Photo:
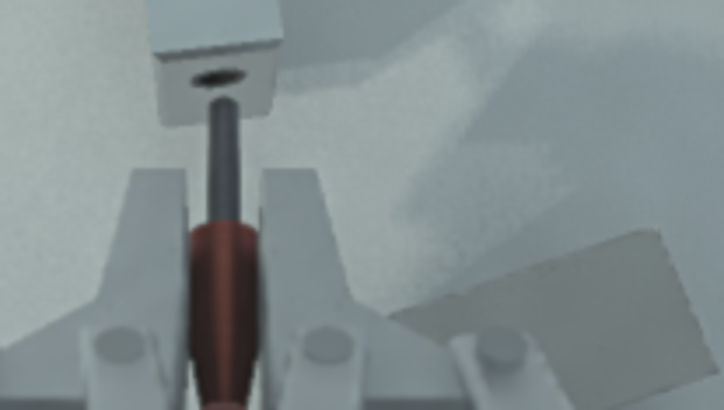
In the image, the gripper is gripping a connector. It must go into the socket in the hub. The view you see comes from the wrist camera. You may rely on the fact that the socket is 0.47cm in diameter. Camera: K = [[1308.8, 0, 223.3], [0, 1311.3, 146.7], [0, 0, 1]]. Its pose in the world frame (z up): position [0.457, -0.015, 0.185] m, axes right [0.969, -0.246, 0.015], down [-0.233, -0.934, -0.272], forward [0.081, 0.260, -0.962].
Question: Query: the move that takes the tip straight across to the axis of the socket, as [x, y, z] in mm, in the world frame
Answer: [-0.2, 0.0, -1.1]

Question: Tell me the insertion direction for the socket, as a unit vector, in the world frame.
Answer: [0.12, 0.99, 0.00]

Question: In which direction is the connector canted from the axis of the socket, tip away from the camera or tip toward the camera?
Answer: away

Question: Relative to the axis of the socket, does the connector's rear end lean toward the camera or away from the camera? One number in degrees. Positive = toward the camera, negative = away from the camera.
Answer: +14

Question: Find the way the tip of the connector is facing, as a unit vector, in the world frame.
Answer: [0.24, 0.94, -0.23]
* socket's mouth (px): (218, 78)
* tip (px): (223, 102)
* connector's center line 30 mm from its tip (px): (223, 332)
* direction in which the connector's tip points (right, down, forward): [0.00, -0.87, 0.49]
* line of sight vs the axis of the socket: 71°
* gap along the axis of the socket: 3.5 mm
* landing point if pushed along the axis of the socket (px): (220, 75)
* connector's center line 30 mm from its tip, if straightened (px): (257, 345)
